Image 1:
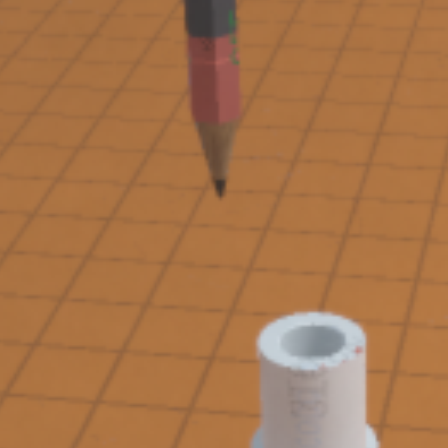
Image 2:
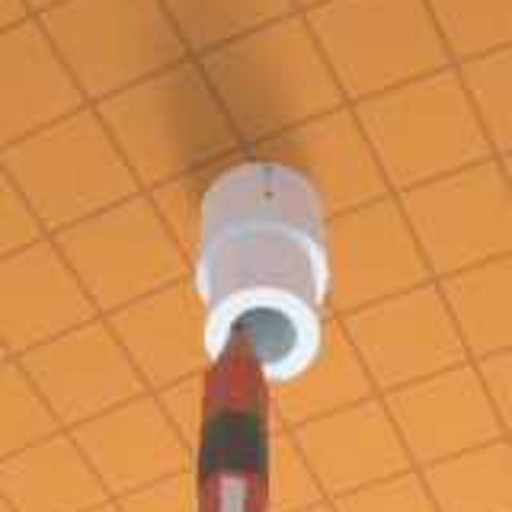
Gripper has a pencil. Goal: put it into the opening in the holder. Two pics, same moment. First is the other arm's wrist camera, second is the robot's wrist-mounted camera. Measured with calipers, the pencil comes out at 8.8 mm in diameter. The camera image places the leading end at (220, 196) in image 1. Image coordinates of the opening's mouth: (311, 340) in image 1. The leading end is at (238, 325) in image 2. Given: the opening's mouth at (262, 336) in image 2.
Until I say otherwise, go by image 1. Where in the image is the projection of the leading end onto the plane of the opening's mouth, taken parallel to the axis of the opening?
(226, 322)

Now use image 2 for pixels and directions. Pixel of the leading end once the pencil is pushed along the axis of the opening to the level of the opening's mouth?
(240, 251)

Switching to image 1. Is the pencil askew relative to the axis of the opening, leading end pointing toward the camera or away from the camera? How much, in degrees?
0 deg

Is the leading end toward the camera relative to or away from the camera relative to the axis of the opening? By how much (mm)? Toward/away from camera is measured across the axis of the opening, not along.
6.9 mm away

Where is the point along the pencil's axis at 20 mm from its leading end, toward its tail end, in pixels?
(214, 84)

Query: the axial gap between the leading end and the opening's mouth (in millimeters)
24.1

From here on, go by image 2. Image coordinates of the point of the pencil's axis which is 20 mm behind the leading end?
(236, 398)

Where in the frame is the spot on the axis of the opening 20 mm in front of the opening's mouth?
(262, 401)

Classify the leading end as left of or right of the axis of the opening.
Left

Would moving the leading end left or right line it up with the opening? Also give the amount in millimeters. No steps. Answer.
3.5 mm right
